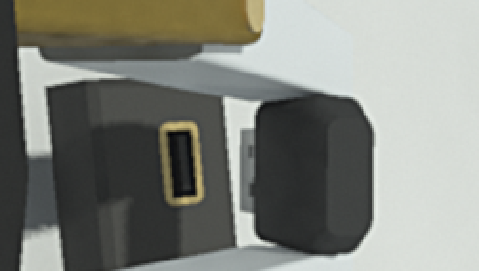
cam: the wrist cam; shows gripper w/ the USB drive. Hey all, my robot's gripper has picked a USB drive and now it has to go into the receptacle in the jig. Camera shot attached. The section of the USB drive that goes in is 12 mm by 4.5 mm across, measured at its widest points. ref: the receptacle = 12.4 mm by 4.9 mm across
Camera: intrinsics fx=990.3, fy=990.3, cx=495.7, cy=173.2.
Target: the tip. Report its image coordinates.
[254, 169]
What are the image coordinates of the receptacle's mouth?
[181, 163]
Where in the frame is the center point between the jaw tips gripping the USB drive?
[298, 173]
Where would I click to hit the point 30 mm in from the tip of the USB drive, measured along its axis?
[330, 175]
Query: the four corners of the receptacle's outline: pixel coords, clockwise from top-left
[165, 130], [191, 128], [197, 196], [172, 199]
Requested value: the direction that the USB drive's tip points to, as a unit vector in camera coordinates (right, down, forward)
[-0.51, -0.03, 0.86]
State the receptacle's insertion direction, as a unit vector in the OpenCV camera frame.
[-0.68, 0.00, 0.74]
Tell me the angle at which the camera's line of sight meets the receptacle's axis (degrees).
25°
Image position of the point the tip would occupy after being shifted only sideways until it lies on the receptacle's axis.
[299, 162]
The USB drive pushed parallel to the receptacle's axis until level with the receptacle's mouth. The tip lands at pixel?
[140, 169]
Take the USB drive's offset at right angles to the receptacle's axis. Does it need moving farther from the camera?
Yes.
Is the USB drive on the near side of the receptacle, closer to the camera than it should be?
Yes
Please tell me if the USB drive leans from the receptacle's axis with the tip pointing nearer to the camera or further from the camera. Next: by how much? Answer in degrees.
further, 12°
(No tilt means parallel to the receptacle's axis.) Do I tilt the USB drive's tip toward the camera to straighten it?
Yes.
